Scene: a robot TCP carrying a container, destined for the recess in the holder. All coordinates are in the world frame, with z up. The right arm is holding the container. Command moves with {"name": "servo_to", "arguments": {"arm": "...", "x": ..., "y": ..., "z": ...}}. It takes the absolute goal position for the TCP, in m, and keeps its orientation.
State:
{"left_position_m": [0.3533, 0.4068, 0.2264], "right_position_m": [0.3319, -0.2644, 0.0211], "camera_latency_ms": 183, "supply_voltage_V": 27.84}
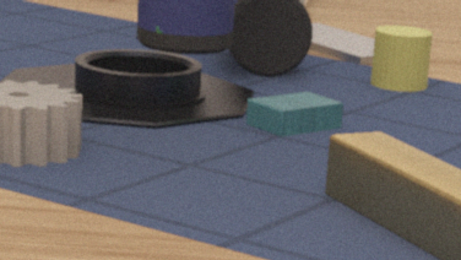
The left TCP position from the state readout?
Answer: [0.3533, 0.4068, 0.2264]
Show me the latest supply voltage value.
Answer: 27.84 V
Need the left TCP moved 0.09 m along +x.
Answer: {"name": "servo_to", "arguments": {"arm": "left", "x": 0.4433, "y": 0.4068, "z": 0.2264}}
